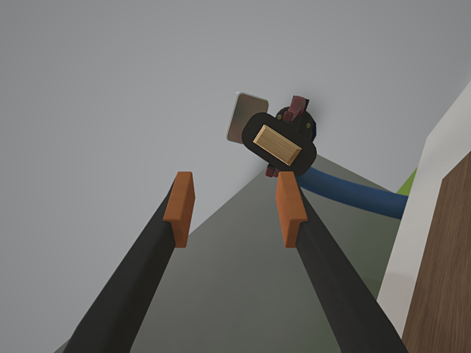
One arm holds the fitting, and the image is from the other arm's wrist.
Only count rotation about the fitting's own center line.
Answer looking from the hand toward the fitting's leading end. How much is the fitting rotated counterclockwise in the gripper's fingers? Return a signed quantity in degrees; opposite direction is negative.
16
